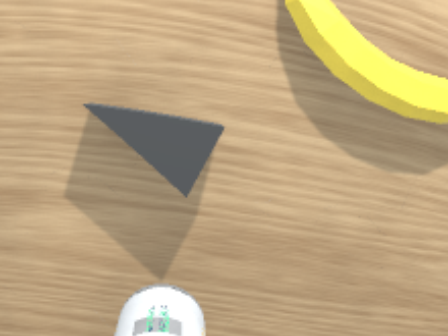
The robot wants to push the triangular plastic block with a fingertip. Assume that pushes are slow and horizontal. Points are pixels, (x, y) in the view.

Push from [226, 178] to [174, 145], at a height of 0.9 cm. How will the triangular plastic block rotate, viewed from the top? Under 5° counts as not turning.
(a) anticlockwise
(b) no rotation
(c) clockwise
b
